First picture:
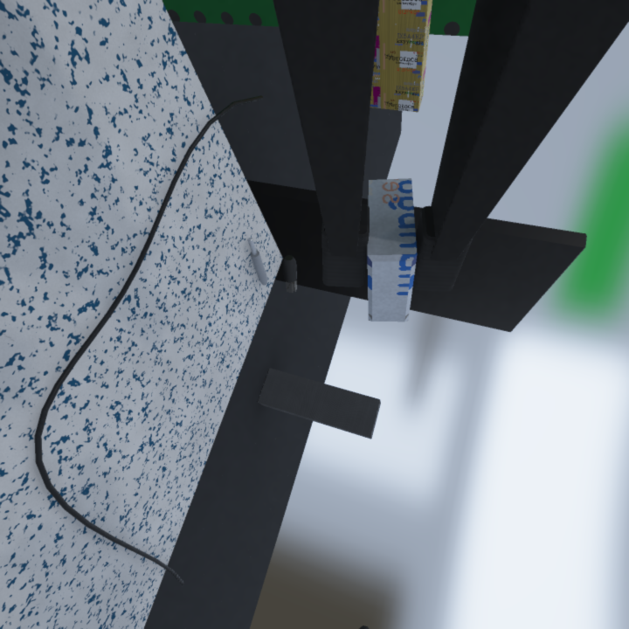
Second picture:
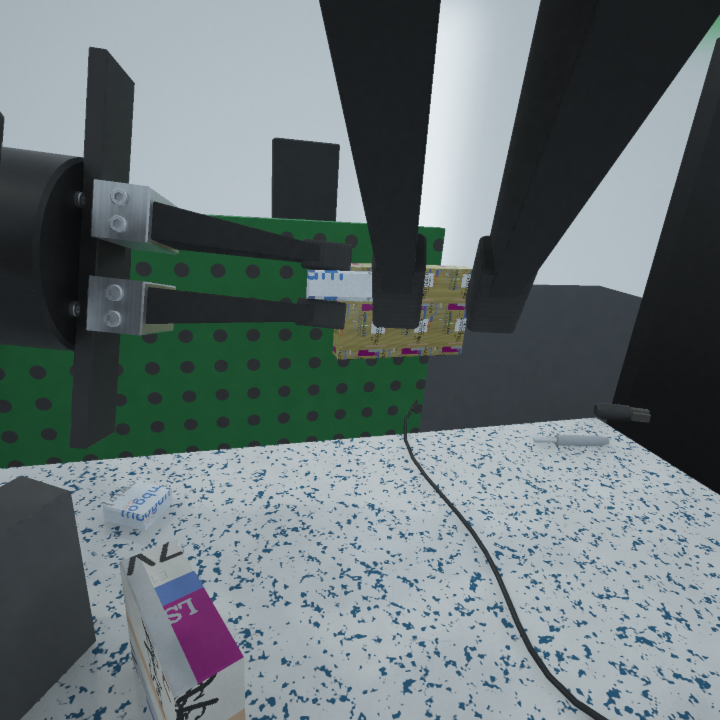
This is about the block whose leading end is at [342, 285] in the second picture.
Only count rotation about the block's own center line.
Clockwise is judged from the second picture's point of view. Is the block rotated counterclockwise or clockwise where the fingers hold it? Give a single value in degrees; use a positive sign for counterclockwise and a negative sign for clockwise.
5
